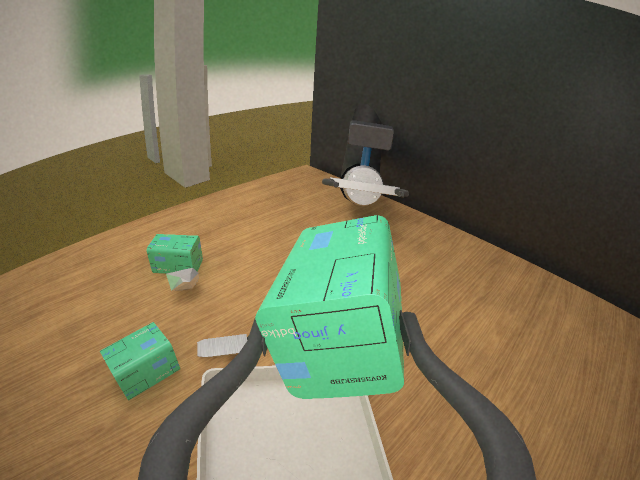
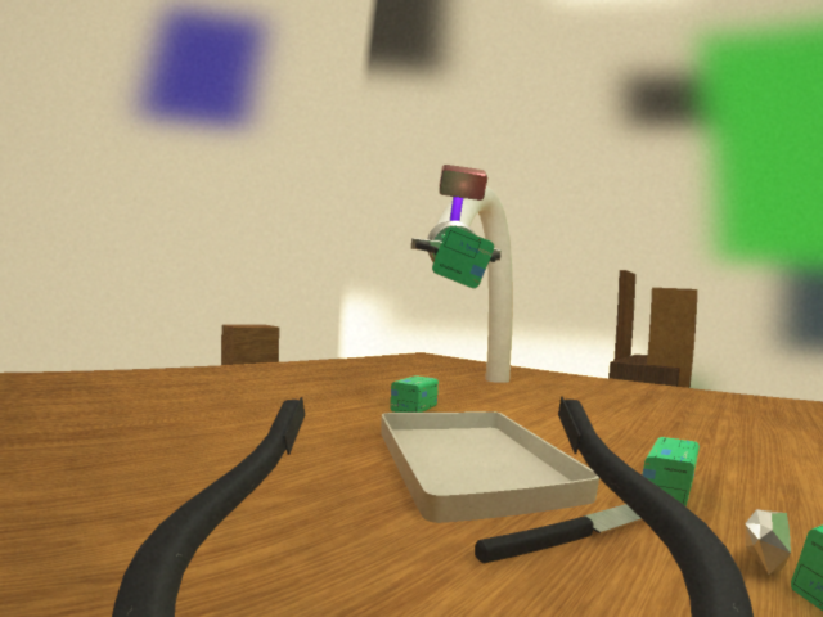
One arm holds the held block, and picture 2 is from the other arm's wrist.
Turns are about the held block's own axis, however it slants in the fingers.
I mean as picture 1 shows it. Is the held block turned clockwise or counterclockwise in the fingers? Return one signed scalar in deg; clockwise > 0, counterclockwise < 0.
-14
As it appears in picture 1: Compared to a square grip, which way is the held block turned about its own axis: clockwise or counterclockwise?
counterclockwise
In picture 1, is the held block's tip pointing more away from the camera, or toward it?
away
